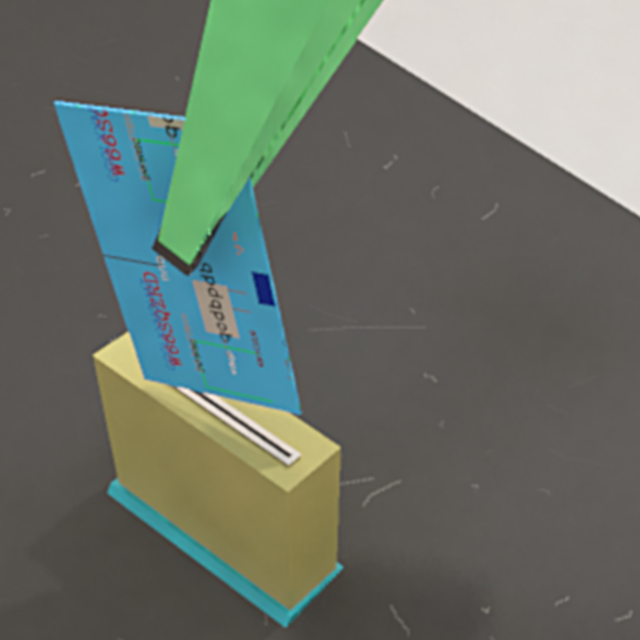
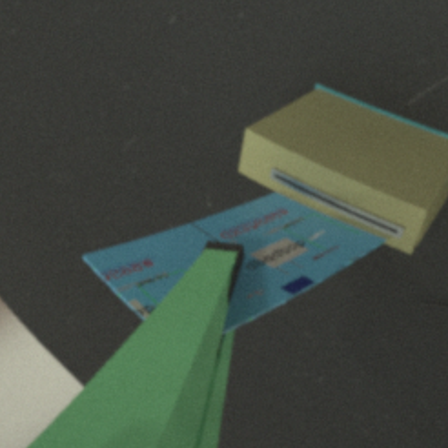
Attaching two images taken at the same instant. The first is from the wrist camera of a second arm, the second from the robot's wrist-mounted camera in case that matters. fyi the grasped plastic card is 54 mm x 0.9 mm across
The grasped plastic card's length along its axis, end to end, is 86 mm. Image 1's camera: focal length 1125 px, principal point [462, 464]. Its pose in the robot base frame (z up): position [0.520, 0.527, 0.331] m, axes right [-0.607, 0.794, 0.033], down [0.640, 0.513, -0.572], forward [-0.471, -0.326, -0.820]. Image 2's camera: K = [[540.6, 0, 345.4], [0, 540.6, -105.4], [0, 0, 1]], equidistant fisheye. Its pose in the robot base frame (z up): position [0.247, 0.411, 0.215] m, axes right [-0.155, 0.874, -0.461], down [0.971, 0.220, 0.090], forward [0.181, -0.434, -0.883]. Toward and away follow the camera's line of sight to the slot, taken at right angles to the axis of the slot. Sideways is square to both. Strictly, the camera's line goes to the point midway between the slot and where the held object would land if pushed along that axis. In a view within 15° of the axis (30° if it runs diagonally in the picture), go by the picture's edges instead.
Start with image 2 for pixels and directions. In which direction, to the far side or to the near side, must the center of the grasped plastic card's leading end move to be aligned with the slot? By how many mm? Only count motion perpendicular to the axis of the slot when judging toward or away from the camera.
0 mm
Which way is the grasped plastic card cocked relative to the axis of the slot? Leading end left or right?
Right
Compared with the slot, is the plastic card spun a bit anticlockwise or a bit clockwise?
anticlockwise
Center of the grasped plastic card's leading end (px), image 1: [220, 396]
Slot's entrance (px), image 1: [221, 409]
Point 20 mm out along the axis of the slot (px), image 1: [217, 361]
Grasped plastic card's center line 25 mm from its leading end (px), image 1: [201, 324]
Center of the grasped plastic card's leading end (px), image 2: [326, 215]
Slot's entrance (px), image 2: [333, 203]
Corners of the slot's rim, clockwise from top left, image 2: [275, 173], [397, 229], [395, 233], [275, 177]
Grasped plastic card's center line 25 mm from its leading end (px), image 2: [279, 238]
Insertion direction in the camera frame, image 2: [0.44, 0.02, 0.90]
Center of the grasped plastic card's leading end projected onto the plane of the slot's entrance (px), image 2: [335, 207]
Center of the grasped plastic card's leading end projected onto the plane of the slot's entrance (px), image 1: [222, 413]
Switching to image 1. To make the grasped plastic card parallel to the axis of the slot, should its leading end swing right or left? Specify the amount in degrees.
8° left
